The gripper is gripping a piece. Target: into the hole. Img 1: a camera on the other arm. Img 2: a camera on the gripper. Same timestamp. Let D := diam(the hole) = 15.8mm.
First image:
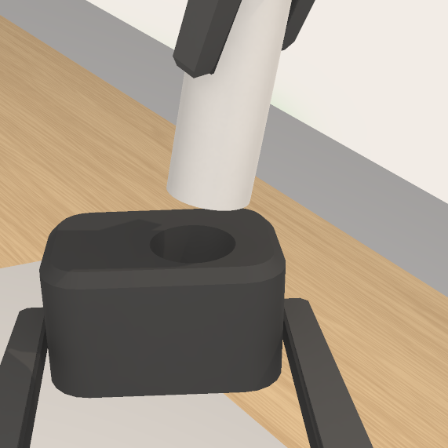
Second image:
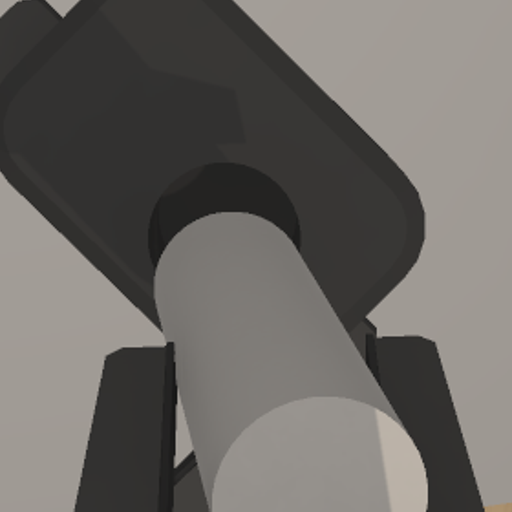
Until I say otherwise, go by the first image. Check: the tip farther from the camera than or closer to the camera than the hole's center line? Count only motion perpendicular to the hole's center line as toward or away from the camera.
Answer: closer
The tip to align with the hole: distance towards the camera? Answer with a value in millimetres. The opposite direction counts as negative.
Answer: -1.6
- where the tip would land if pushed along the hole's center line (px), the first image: (208, 247)
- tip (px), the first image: (208, 193)
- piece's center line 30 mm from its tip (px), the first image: (239, 19)
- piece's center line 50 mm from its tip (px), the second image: (312, 480)
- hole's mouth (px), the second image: (224, 238)
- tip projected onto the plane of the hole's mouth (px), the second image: (231, 269)
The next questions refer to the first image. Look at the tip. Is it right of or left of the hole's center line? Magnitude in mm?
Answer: right, 2.9 mm
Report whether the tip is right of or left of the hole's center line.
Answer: right
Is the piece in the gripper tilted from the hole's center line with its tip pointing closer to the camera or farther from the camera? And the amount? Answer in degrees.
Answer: closer, 1 degree
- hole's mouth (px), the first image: (192, 243)
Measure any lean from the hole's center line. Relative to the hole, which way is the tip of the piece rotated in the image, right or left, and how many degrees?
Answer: Left, 10 degrees
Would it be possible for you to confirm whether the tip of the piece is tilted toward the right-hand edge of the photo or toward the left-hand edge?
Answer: It is tilted toward the left-hand edge.
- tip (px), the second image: (229, 285)
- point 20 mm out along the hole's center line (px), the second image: (220, 266)
